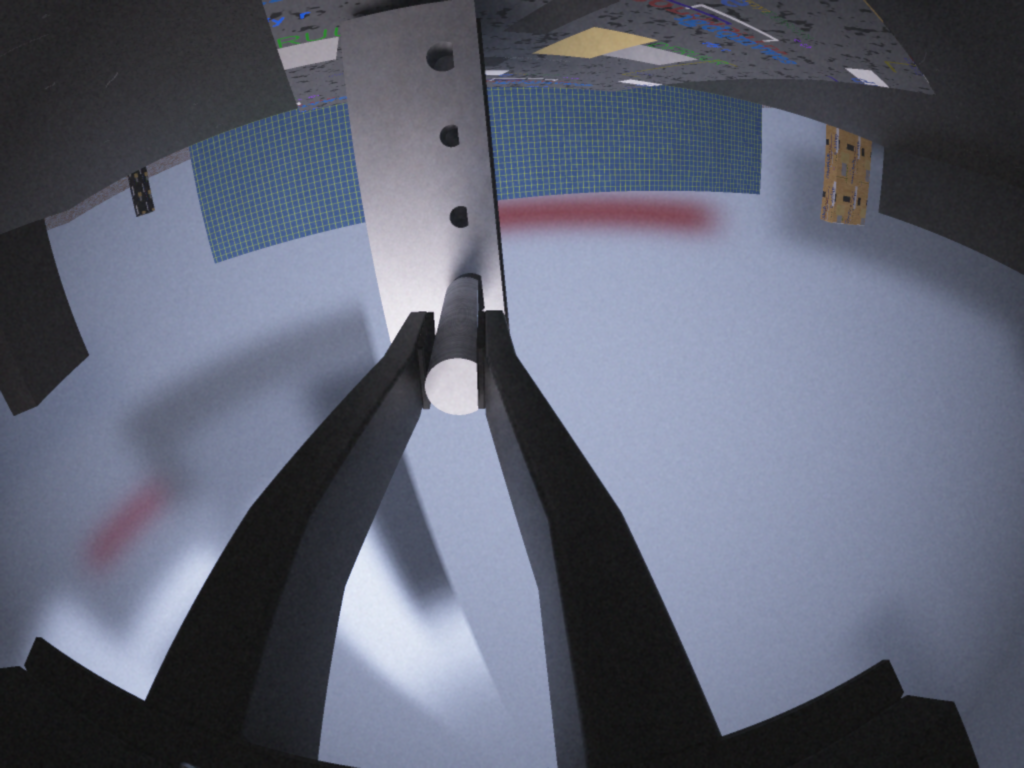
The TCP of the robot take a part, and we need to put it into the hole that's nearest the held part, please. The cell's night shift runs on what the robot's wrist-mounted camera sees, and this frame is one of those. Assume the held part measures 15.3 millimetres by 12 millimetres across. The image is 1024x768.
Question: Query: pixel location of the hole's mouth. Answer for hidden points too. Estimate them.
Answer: [470, 293]
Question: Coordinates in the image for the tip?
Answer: [466, 297]
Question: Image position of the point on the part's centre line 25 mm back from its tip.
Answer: [463, 324]
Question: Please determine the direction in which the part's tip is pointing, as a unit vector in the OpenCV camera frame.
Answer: [-0.07, -0.53, 0.85]
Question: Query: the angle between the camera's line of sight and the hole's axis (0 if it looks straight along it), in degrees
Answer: 19
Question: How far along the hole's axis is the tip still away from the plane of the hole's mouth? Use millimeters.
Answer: 2 mm
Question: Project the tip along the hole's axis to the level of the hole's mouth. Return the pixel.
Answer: [466, 295]
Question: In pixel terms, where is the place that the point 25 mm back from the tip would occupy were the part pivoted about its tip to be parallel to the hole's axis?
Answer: [462, 324]
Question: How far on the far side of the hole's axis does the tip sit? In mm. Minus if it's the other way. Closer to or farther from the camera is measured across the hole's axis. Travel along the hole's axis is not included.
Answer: 1
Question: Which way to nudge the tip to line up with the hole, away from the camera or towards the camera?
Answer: towards
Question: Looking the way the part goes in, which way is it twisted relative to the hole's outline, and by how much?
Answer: Clockwise, 6°
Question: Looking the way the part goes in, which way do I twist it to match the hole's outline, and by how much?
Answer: Counterclockwise, 6°
